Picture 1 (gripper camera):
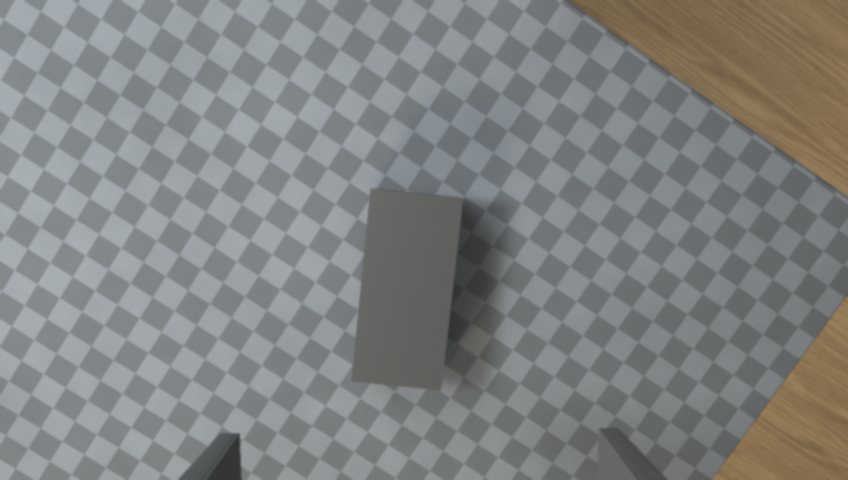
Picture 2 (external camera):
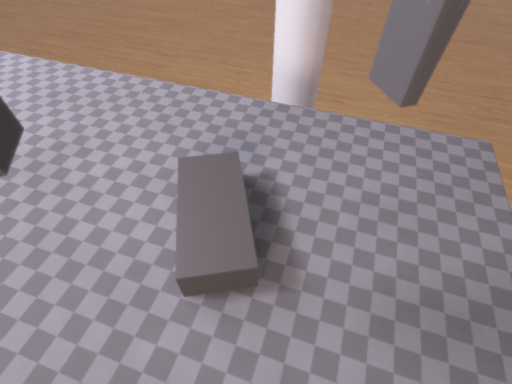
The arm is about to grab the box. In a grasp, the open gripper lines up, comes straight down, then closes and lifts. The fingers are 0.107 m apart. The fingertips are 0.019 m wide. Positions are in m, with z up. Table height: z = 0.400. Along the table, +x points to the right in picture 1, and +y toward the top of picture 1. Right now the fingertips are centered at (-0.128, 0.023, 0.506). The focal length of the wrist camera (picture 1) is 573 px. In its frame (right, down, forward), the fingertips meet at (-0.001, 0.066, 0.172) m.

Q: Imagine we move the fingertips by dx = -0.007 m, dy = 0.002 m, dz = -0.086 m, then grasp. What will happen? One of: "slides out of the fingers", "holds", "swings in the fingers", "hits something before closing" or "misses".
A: holds

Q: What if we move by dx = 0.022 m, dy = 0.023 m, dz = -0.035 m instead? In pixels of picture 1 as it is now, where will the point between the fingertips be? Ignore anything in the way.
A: (480, 350)

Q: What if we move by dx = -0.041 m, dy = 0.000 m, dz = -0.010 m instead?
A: (291, 444)

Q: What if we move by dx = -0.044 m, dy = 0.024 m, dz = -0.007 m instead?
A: (275, 375)

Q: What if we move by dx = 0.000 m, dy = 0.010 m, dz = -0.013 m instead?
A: (419, 412)
